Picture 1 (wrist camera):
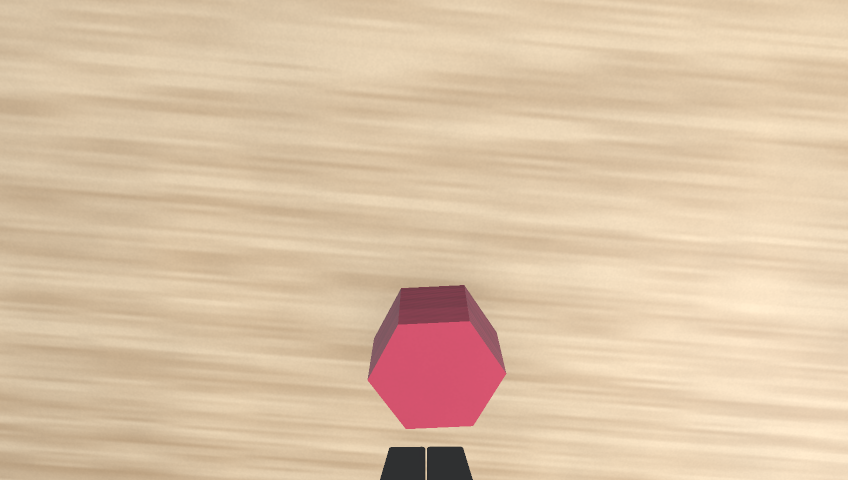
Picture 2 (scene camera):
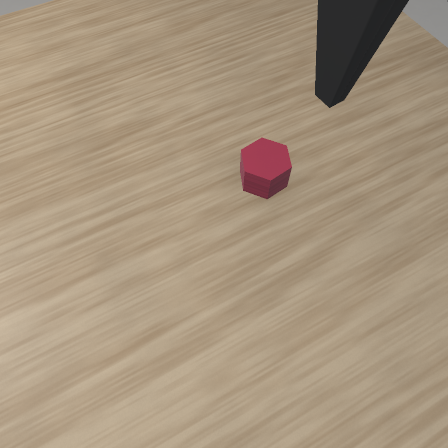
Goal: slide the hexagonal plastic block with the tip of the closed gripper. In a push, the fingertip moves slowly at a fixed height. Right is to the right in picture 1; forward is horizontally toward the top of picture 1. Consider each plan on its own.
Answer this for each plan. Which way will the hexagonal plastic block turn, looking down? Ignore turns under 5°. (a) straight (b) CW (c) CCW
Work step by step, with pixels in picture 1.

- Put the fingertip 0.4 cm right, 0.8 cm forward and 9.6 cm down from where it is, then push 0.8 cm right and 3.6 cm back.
Center of mass: (435, 354)
Path: (440, 214) to (467, 330)
Looking along the push, its line passes 1.1 cm left of the center of mass.
Pushing on the left turns it clockwise.
Answer: b

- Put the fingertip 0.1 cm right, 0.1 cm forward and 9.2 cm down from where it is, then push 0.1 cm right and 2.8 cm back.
Center of mass: (435, 354)
Path: (429, 241) to (434, 331)
The line of the push goes through the center of mass.
That leaves almost no lever to turn it.
Answer: a
